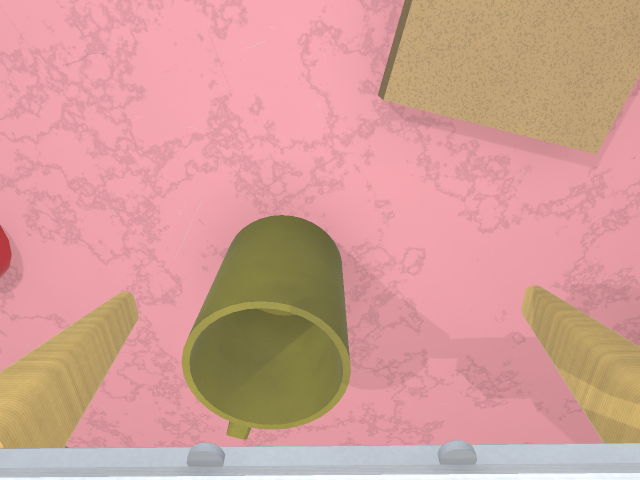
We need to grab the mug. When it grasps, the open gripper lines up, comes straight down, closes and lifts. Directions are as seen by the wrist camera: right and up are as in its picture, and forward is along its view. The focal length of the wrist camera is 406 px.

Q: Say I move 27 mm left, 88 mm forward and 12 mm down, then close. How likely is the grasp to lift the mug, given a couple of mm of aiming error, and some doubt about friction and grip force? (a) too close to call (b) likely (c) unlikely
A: c
